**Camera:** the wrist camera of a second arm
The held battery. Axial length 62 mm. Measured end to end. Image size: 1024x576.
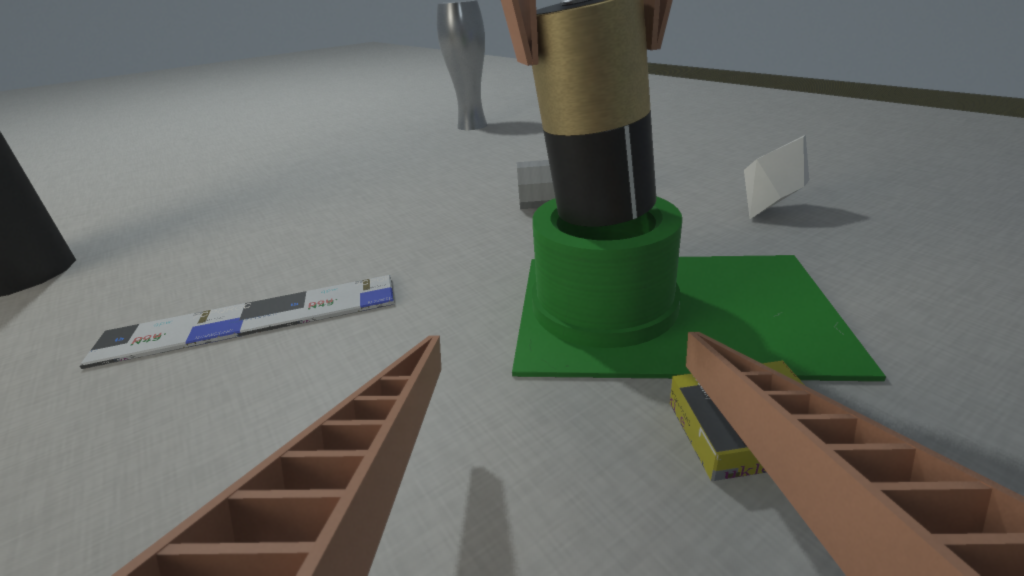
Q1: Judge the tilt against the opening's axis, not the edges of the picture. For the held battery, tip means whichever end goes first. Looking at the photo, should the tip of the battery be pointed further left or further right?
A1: It should be pointed further left.

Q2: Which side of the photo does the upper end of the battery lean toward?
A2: The left.

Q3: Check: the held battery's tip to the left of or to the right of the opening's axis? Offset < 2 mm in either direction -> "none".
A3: none

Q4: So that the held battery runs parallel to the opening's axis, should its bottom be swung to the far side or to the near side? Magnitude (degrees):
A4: Near side, 2 deg

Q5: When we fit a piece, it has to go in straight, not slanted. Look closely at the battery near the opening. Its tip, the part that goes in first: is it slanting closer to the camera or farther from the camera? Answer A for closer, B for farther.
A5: B
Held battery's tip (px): [606, 204]
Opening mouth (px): [605, 215]
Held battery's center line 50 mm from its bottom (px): [586, 44]
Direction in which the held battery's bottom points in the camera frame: [0.20, 0.83, 0.52]
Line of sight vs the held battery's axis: 66 deg
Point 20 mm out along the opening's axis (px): [606, 158]
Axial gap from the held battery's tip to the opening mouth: 4 mm
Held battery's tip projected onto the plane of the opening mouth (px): [606, 215]
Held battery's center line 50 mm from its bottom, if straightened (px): [608, 41]
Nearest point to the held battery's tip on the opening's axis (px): [605, 204]
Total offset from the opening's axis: 0 mm
